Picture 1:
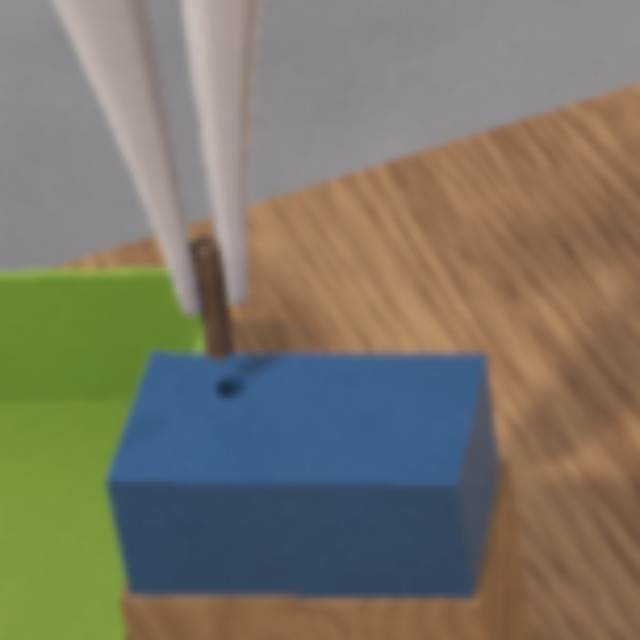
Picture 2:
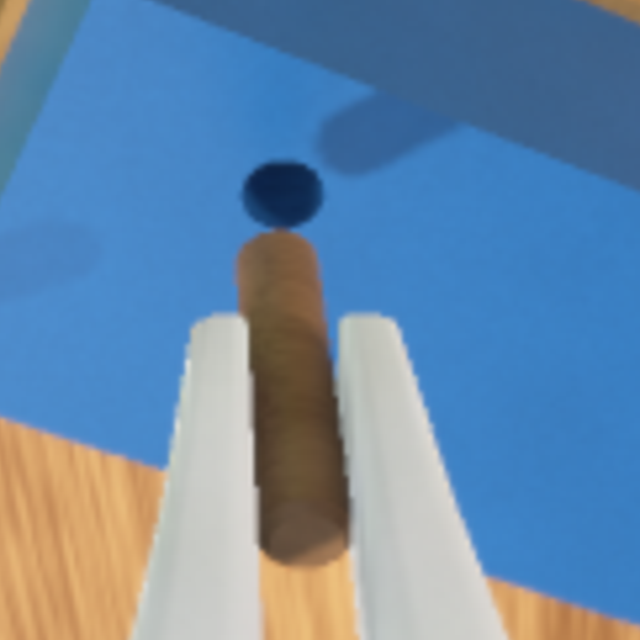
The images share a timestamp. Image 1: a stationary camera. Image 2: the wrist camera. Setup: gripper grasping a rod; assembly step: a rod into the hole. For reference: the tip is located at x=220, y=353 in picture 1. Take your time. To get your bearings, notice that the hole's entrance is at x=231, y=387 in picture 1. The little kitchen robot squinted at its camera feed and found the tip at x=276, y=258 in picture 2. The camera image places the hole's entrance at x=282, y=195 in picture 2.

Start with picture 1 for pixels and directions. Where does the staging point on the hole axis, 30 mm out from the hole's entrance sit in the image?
x=209, y=268

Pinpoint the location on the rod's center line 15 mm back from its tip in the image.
x=212, y=294

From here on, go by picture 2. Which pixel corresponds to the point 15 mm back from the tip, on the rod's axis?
x=291, y=398

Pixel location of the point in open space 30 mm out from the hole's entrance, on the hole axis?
x=300, y=470

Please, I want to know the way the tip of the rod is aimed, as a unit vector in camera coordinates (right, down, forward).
[-0.04, -0.62, 0.78]

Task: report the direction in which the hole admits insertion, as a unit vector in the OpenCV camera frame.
[-0.01, -0.61, 0.79]

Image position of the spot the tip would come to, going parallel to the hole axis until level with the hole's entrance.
x=272, y=190

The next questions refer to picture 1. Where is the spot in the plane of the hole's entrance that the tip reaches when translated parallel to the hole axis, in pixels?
x=226, y=386

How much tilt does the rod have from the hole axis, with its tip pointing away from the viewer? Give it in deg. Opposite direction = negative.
1

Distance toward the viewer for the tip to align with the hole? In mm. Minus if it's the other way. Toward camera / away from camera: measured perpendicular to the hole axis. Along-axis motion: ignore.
0
